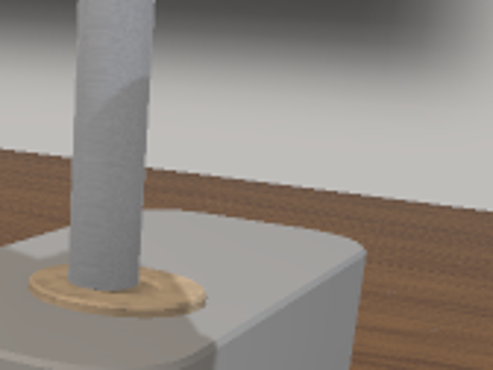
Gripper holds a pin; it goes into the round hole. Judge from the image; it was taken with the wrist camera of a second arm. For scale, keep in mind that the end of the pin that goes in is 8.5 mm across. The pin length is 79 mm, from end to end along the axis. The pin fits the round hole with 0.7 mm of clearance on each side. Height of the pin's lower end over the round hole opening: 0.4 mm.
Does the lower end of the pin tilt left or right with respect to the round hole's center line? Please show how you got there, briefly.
Lower end at [103, 280]
20 mm back along its center line: [111, 113]
If it were straight, that would be at [117, 112]
The difference has a component of 6.1 px left
At about 8.66 px/mm, that's 6.1 / 8.66 = 0.7 mm
Its rear end leans asin(0.7 / 20) = 2° that way, so its lower end points right
Final answer: Right
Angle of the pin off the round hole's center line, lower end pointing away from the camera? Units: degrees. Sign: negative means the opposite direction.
3
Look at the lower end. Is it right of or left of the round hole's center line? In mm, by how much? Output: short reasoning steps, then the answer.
Lower end at [103, 280], round hole at [117, 282]
Gap along the axis ≈ 0.4 mm
Pushed straight in, it lands at [102, 283]
Its miss has a component of 14.6 px left
Scale that way ≈ 8.29 px/mm
Offset = 14.6 / 8.29 = 1.8 mm
Final answer: 1.8 mm left
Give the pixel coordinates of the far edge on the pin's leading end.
[104, 270]
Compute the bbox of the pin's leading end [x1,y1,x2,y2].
[68, 270, 138, 290]
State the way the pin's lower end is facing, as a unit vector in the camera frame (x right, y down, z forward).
[-0.02, 0.95, 0.32]
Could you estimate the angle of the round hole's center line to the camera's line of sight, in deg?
77
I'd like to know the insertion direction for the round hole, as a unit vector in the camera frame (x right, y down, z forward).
[-0.06, 0.96, 0.27]
